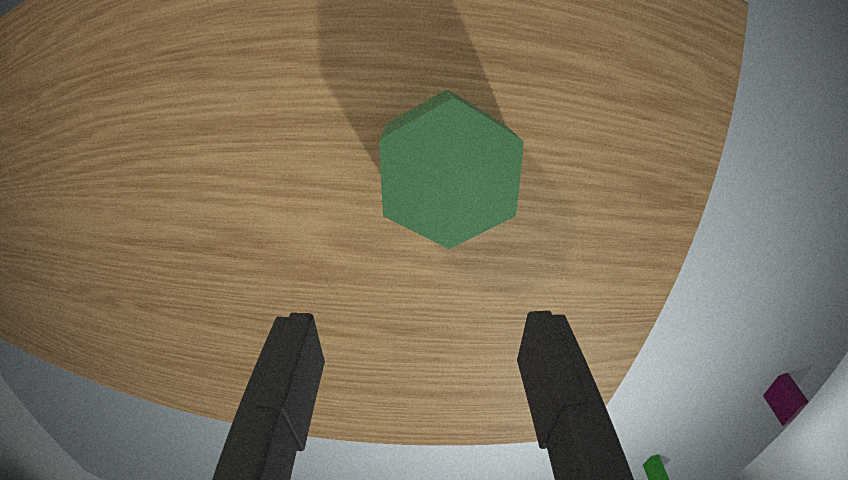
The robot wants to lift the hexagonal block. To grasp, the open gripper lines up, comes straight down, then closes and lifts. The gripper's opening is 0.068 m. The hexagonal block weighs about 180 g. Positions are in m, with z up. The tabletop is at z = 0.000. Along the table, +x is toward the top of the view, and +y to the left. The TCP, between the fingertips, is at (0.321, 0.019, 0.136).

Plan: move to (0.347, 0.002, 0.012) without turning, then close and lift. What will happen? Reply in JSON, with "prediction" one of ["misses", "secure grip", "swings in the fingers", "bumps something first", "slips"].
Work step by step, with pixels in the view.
Open fingertips: (391, 154) and (505, 155)
Their height above the table: 0.012 m
Way in: a finger hits the hexagonal block at (379, 149).
Answer: {"prediction": "bumps something first"}

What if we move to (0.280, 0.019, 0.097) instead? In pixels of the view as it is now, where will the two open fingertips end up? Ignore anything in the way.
(350, 342) and (490, 341)

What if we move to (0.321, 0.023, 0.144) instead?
(304, 356) and (516, 355)
